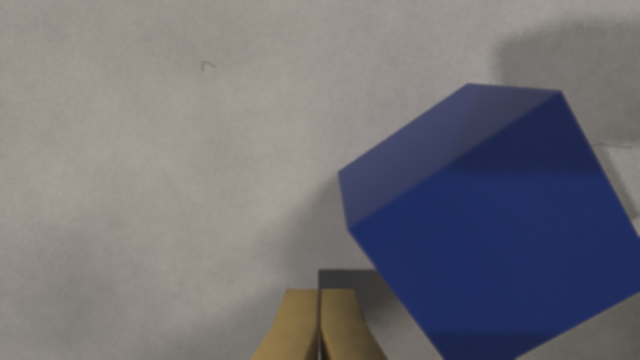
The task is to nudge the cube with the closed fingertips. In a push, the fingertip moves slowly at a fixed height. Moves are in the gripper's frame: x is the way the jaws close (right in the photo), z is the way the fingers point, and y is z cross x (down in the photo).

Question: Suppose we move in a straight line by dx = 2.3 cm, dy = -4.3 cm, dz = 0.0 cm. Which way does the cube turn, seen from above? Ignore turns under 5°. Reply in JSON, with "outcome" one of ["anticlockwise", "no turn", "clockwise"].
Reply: {"outcome": "clockwise"}
